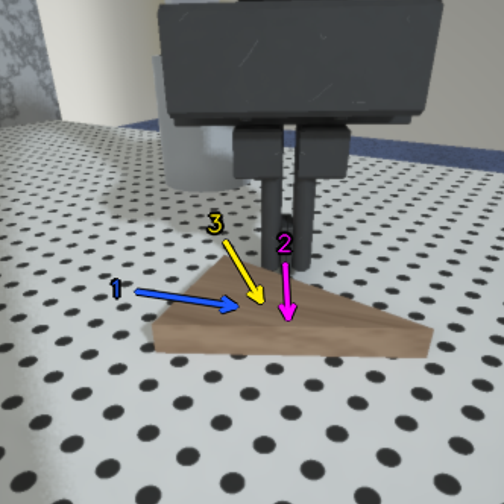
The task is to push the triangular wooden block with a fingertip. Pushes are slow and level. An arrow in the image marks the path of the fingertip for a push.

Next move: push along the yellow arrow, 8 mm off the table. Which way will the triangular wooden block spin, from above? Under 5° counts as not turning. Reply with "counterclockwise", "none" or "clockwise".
counterclockwise
